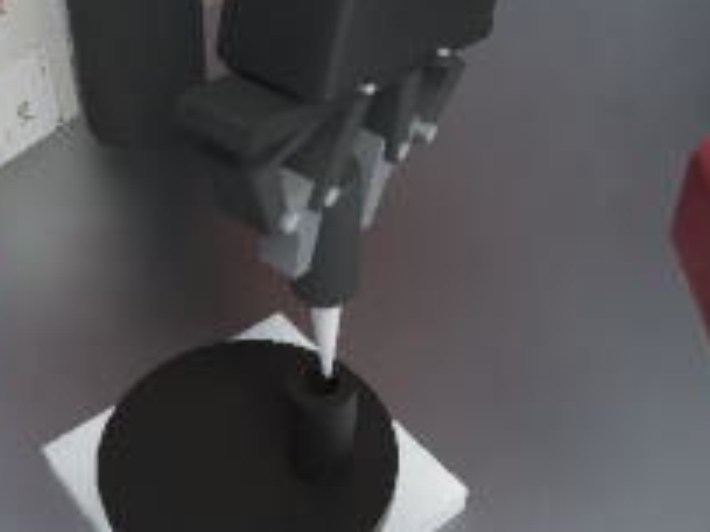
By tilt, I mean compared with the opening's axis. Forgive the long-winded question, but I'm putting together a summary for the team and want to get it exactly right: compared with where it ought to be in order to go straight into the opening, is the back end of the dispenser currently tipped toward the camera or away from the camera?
Toward
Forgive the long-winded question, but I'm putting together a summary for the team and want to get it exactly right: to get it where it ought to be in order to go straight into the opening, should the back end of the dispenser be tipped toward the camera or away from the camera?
Away
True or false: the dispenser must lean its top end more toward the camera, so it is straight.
False
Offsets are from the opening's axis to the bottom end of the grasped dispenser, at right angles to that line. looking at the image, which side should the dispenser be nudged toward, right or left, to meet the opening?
left
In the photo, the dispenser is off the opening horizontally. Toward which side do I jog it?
The left side
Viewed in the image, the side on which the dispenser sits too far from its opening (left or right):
Right
